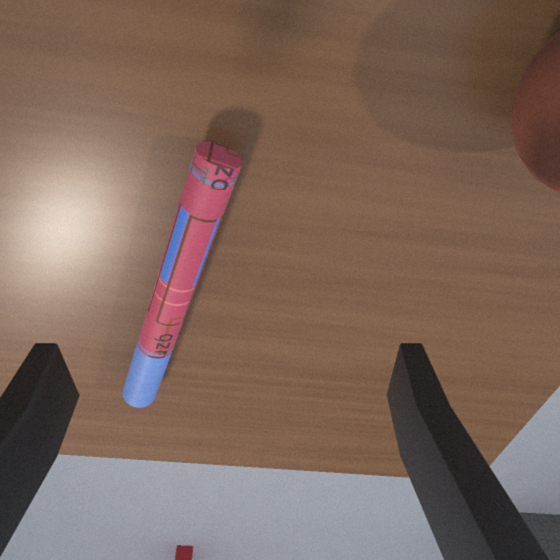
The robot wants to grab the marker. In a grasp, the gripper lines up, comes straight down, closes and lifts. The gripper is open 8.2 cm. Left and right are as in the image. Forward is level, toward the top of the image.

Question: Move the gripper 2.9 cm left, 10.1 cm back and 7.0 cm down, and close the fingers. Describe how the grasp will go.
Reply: It's held firmly, and lifts cleanly.

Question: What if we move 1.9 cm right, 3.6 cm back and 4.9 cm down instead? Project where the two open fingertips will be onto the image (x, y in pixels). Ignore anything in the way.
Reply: (188, 328) and (403, 328)

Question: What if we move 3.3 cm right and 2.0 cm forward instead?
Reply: (191, 312) and (552, 312)

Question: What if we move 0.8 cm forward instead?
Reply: (59, 349) and (398, 349)

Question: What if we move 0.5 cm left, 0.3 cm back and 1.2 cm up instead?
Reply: (36, 418) and (380, 417)
